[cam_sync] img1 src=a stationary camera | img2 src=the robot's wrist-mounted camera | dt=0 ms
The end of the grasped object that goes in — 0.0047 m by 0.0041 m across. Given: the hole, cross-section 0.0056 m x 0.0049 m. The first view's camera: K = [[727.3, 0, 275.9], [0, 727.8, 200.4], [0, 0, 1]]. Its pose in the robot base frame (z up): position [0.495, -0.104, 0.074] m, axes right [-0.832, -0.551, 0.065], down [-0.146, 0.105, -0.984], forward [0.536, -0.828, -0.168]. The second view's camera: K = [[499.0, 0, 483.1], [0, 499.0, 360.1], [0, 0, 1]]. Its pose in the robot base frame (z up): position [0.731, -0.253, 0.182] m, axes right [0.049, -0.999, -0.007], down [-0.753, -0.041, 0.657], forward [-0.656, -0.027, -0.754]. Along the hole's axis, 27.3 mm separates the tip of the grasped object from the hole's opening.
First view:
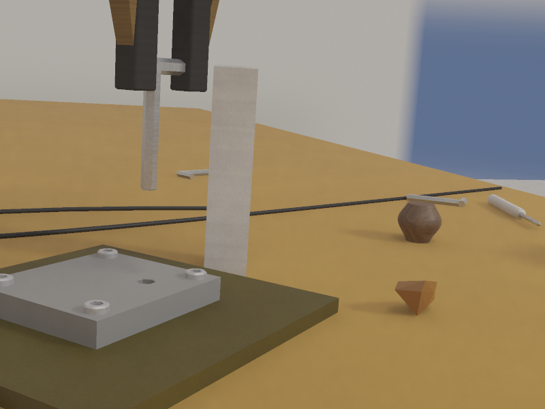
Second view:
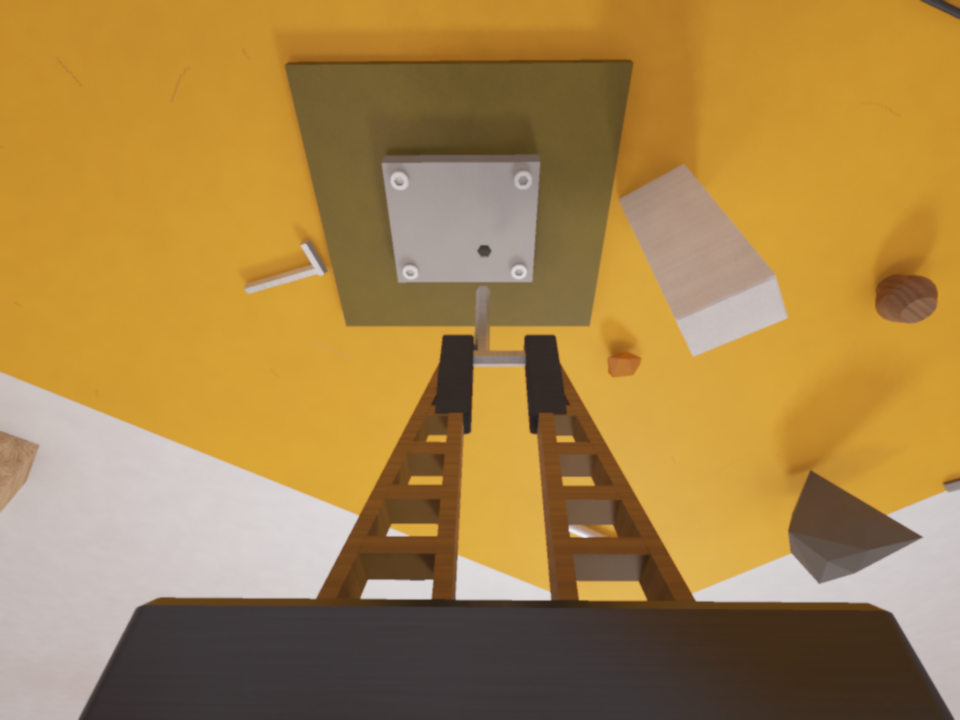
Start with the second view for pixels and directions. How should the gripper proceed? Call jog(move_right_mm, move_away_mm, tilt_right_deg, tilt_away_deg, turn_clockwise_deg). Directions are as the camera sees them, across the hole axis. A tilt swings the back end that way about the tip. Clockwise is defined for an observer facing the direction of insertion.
jog(0.2, 0.0, 0, 0, 0)
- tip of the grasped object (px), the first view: (148, 189)
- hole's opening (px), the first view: (145, 281)
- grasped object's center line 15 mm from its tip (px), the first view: (150, 137)
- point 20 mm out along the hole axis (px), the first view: (148, 214)
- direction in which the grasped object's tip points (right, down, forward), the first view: [-0.06, 0.98, 0.17]
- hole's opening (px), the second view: (484, 251)
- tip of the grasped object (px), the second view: (483, 290)
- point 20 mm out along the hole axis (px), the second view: (484, 279)
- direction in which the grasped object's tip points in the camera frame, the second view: [0.01, -0.66, 0.75]
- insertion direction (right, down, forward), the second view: [0.01, -0.66, 0.75]
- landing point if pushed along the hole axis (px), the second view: (483, 251)
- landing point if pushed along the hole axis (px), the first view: (145, 281)
